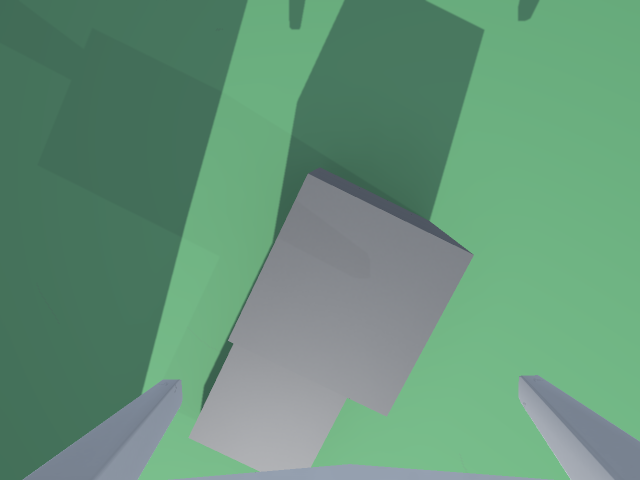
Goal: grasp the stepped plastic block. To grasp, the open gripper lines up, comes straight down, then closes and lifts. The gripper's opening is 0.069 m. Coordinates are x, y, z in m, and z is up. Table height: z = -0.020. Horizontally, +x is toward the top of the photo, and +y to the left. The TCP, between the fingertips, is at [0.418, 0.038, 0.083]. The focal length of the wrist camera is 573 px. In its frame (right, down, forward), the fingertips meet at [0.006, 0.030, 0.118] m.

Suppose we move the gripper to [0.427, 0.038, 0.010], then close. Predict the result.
It's held firmly, and lifts cleanly.
